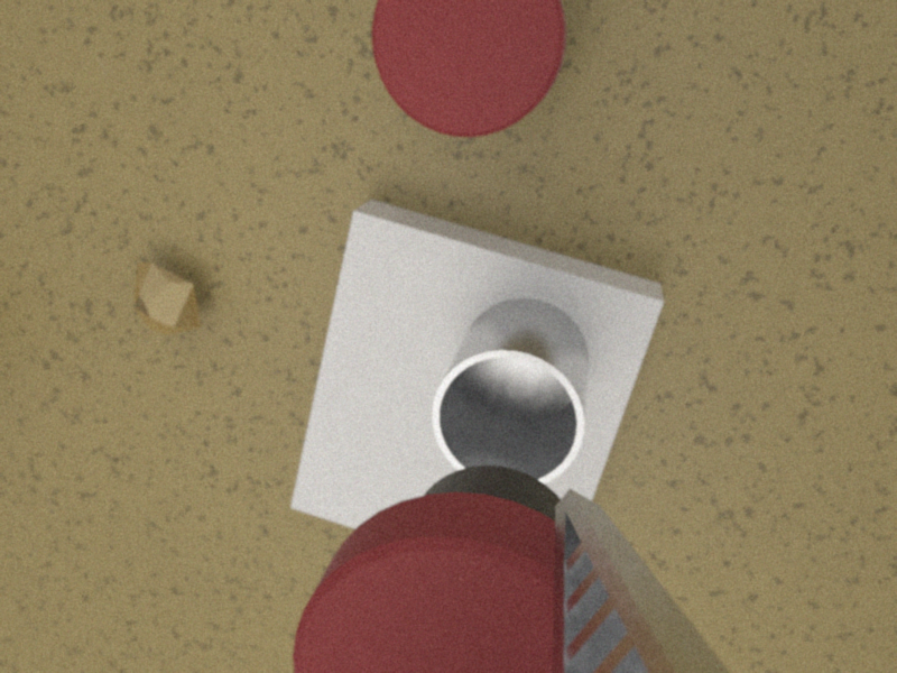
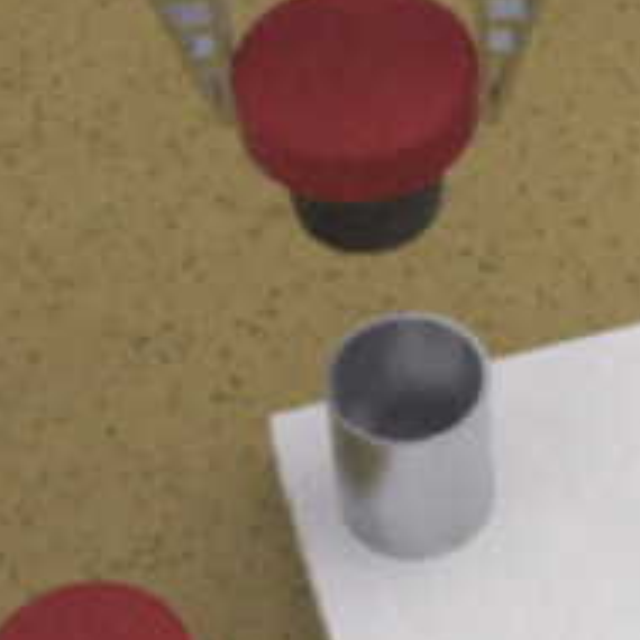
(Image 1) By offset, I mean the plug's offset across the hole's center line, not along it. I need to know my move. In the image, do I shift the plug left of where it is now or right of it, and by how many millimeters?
Left of it, 3 mm
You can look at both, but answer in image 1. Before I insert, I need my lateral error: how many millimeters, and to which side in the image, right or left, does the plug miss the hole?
3 mm, right
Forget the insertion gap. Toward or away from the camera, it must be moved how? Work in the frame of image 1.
Away from the camera
